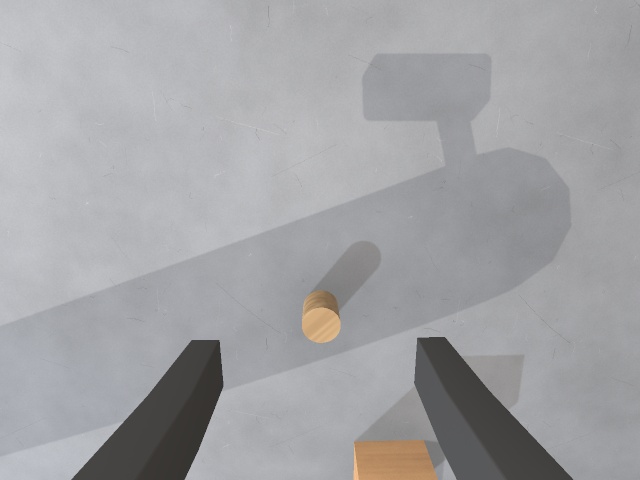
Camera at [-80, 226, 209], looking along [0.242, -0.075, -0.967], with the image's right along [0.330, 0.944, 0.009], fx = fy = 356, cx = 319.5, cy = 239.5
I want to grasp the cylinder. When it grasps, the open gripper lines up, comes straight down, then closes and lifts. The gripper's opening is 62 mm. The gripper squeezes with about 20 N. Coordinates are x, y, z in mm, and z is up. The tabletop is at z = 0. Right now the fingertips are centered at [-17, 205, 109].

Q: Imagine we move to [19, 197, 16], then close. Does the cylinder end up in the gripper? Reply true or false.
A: true

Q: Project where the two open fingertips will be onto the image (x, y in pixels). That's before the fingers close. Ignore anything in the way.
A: [272, 325] and [376, 324]
